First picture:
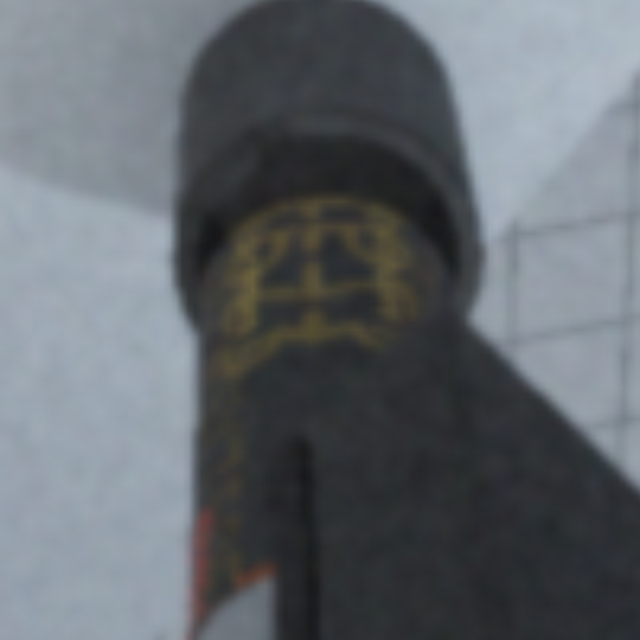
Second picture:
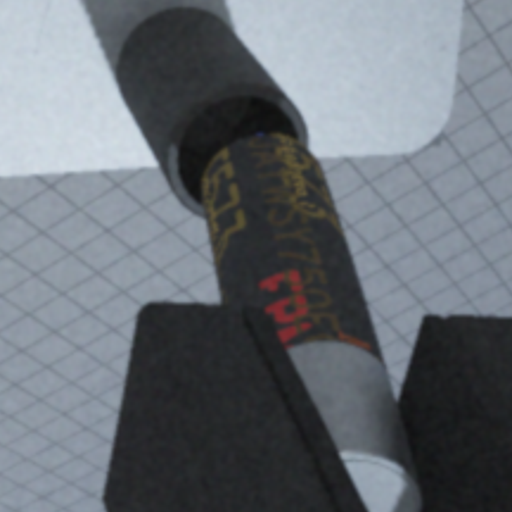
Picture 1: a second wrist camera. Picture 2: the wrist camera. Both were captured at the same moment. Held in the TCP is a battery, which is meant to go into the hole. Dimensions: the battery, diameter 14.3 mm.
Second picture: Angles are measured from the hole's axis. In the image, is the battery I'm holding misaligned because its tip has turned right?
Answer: Yes

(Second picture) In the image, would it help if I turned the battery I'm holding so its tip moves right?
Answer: No

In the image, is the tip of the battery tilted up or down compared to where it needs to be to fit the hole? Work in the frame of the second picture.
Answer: up
